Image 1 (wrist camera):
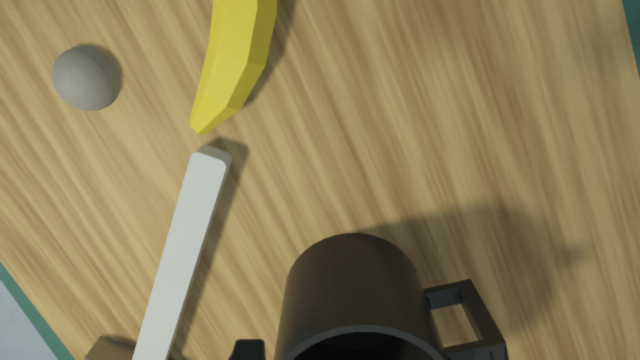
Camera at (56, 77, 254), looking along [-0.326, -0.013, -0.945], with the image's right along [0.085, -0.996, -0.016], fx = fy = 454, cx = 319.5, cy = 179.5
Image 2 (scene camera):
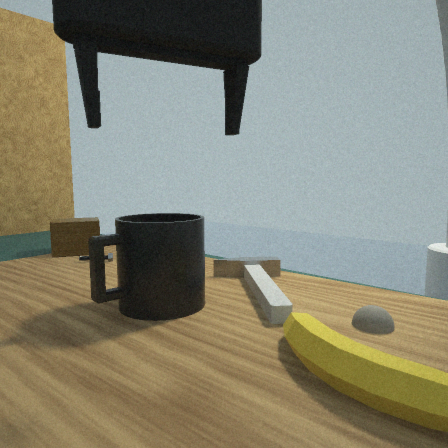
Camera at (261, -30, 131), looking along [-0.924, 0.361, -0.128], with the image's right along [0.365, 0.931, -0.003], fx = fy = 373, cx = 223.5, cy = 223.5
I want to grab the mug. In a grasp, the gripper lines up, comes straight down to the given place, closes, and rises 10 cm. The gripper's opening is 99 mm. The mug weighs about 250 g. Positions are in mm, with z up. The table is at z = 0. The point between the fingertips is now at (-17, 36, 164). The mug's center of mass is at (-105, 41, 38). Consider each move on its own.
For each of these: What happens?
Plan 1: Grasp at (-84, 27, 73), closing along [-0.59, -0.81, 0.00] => It's held firmly, and lifts cleanly.
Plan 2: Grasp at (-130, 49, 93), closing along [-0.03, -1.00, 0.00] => The fingers miss it, and close on air.
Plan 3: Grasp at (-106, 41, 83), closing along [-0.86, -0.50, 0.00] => It's held firmly, and lifts cleanly.
